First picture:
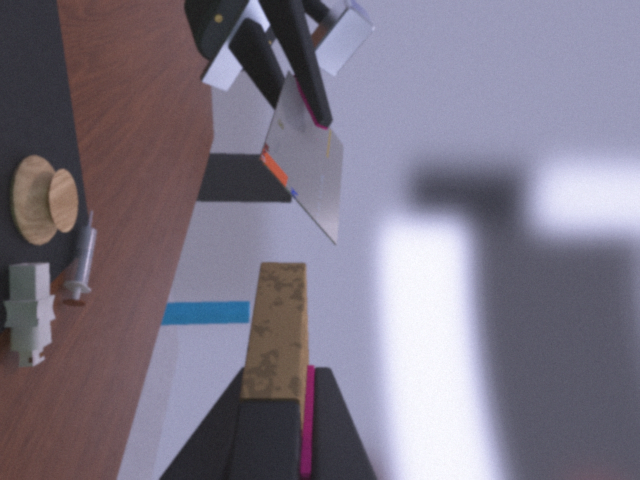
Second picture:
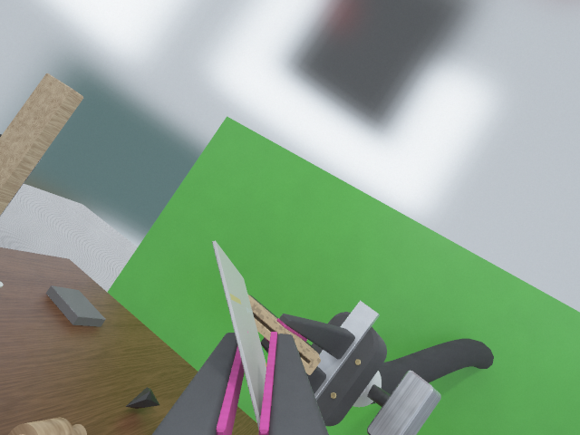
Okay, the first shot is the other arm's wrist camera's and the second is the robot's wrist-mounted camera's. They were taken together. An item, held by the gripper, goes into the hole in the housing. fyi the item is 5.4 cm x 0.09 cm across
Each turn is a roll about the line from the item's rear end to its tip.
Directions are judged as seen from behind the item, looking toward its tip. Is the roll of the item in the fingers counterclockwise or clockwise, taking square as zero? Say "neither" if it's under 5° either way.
counterclockwise
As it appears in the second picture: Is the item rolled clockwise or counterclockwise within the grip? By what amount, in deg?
counterclockwise, 18°
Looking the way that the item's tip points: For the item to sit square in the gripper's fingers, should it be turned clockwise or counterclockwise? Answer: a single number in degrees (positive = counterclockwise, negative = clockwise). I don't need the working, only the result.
-18
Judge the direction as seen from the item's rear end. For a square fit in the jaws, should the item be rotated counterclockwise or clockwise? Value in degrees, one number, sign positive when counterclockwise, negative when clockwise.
-18
